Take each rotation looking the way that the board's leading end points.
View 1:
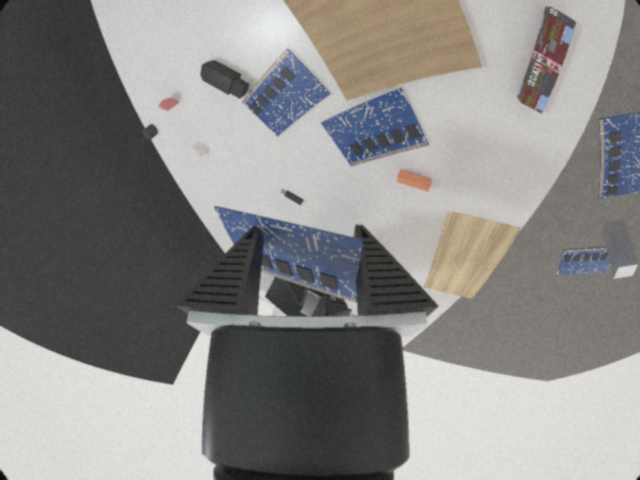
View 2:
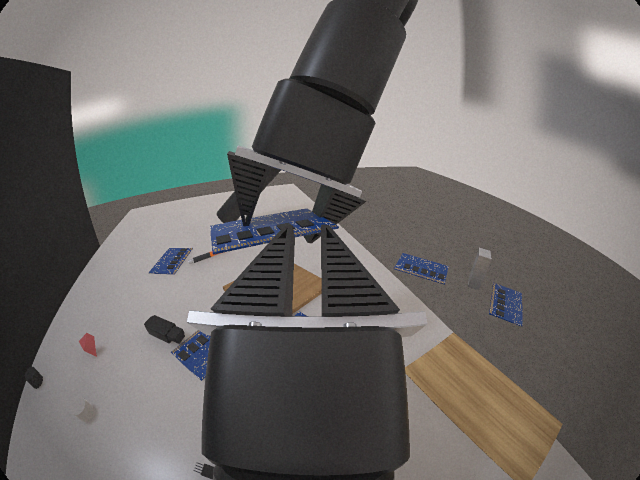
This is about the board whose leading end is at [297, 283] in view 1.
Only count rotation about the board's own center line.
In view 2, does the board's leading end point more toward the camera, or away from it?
Toward

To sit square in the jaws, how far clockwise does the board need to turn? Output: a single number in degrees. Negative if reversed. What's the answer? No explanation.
-24
